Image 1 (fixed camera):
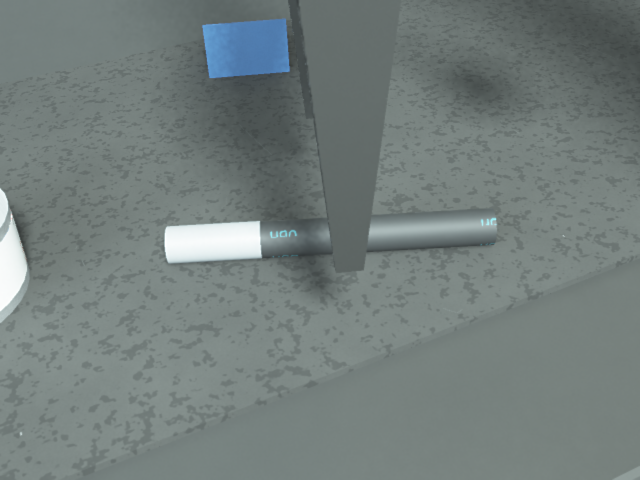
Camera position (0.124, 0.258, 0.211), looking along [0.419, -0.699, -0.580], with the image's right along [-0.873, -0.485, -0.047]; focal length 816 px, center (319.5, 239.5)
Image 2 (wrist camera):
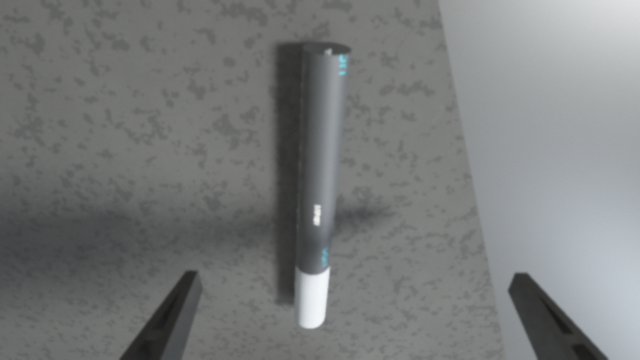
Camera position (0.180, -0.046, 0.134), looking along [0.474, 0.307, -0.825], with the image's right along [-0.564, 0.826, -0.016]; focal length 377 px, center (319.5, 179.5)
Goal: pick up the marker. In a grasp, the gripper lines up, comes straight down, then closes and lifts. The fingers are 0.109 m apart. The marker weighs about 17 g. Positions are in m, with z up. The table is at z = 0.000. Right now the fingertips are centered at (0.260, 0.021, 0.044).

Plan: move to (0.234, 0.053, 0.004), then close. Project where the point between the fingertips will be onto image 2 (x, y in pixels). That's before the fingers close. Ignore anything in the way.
(443, 204)

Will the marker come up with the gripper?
No

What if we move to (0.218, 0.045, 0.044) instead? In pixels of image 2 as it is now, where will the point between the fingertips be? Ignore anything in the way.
(493, 237)

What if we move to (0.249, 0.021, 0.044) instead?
(374, 263)

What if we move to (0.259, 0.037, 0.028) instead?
(385, 262)
